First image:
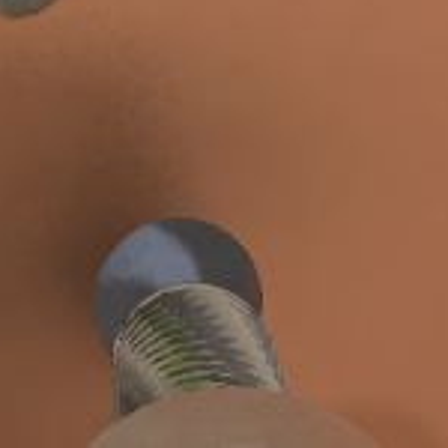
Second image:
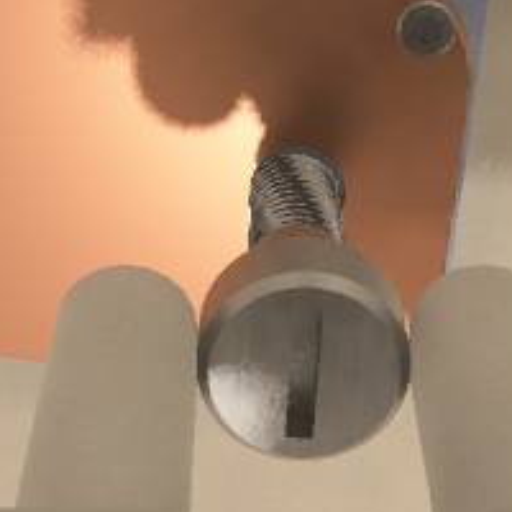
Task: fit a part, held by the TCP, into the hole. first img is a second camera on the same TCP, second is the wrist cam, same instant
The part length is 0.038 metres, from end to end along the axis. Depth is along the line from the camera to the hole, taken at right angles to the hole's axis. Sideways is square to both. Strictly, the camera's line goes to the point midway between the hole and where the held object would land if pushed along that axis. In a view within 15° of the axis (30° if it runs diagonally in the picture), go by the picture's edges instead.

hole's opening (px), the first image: (178, 303)
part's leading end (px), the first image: (192, 360)
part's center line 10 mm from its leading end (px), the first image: (204, 424)
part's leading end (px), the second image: (293, 193)
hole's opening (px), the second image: (297, 191)
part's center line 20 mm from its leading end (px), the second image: (298, 279)
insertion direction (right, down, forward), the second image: [0.11, -0.33, 0.94]
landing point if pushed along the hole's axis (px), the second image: (297, 175)
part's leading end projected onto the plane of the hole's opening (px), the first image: (180, 333)
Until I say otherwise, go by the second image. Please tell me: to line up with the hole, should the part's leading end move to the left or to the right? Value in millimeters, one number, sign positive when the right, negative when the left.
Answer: 0.4
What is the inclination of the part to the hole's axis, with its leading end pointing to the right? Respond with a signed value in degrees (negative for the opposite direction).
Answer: -6
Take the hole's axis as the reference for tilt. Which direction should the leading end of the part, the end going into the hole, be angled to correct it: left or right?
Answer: right
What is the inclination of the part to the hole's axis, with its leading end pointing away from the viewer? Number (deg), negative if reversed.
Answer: 1
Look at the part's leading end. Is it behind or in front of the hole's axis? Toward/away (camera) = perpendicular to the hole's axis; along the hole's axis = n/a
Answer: in front
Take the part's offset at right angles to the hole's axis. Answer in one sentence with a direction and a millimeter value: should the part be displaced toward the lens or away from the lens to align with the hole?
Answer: It should be displaced 1.9 mm away from the lens.
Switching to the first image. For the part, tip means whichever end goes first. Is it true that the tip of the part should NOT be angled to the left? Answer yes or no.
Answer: no
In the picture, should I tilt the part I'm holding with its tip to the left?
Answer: Yes
